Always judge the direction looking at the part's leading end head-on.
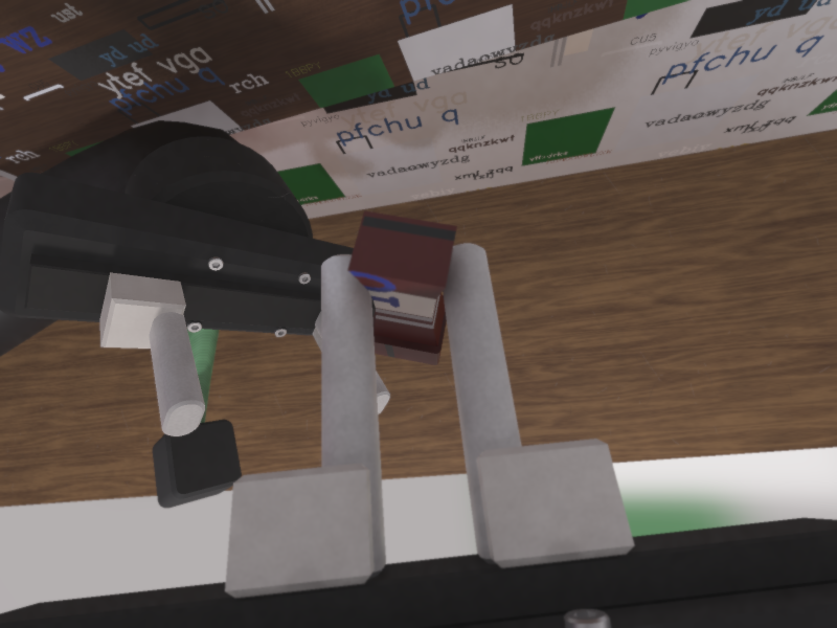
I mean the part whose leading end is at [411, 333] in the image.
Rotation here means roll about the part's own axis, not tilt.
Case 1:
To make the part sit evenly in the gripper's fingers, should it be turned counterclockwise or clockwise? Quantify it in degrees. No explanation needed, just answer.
clockwise, 16.6 degrees
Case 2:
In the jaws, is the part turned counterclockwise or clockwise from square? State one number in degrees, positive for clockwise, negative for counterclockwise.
-16.6
